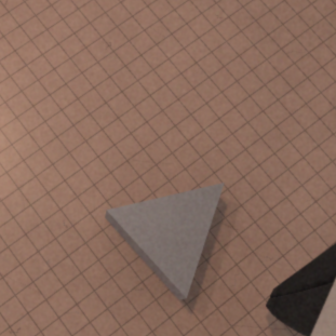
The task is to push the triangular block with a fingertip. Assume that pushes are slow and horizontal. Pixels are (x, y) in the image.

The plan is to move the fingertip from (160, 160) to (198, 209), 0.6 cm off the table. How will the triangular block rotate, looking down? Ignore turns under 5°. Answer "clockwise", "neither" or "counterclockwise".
clockwise
